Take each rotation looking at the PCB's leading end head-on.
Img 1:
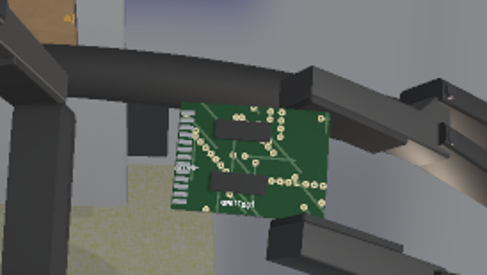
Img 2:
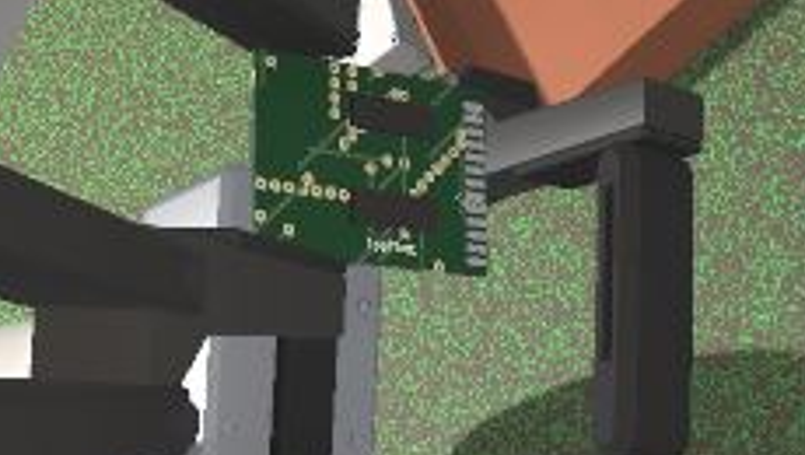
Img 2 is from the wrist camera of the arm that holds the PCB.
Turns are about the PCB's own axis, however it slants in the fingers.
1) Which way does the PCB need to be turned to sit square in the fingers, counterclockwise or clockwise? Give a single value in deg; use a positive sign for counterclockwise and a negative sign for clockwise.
+5.6
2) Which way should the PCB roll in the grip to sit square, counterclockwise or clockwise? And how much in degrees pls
Counterclockwise, 5.6 deg
